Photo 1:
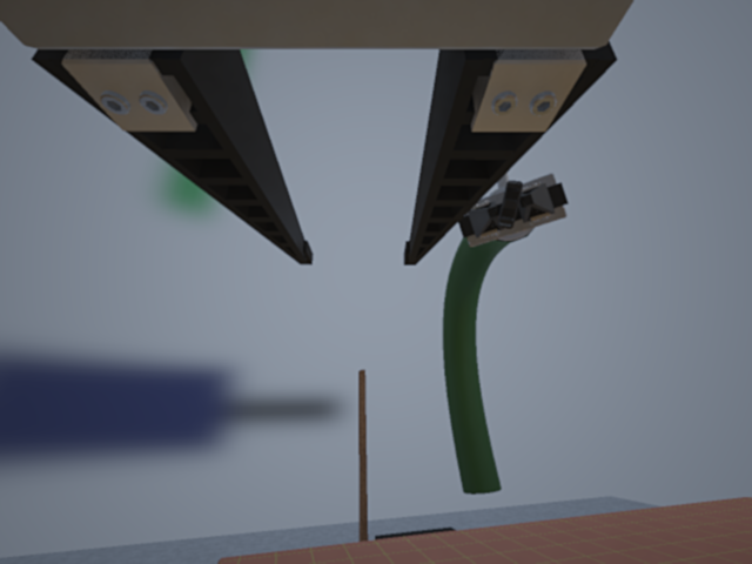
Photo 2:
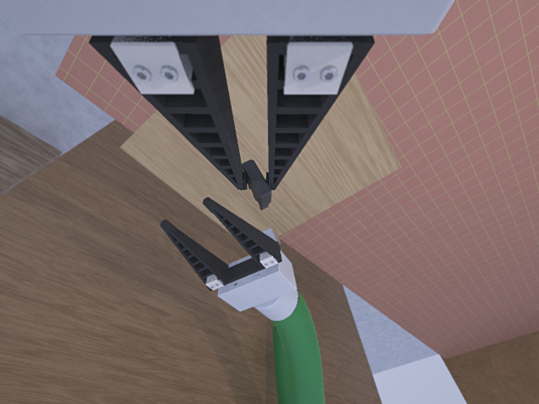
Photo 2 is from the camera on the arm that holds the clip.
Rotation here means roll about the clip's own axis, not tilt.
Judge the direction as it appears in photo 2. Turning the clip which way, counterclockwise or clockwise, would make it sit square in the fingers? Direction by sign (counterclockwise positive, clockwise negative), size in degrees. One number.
-29
